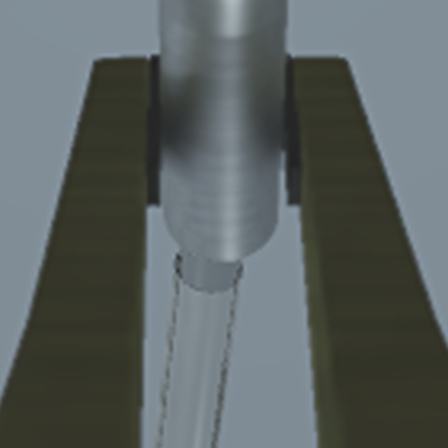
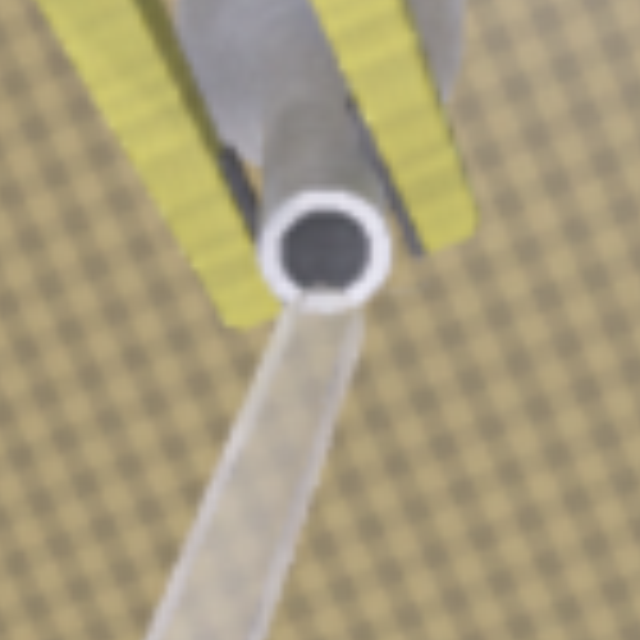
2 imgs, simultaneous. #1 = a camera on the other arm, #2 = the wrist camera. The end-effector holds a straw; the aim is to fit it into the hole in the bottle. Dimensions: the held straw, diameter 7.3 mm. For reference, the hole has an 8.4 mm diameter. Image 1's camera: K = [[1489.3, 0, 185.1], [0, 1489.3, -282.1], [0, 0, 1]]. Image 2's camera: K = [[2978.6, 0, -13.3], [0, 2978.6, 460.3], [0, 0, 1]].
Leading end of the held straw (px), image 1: (208, 266)
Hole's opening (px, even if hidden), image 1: (221, 211)
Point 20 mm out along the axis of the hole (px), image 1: (219, 329)
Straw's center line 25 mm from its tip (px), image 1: (189, 421)
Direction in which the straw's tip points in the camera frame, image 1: [0.08, -0.88, -0.46]
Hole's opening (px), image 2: (324, 251)
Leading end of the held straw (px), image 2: (322, 326)
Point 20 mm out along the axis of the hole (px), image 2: (326, 339)
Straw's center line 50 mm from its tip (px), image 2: (238, 551)
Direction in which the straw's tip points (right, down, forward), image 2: [0.22, -0.36, 0.91]
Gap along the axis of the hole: 11.7 mm
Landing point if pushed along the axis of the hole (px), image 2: (321, 275)
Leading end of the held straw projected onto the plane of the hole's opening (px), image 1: (209, 195)

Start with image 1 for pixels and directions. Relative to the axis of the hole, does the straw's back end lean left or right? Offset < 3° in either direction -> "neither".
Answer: Left

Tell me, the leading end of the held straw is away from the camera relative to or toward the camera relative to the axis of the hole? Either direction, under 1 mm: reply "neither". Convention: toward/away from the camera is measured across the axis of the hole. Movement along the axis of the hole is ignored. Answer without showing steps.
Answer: Away

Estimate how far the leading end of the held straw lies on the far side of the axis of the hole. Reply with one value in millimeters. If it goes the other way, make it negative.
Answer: 2.0

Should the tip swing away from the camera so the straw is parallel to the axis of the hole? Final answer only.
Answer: No
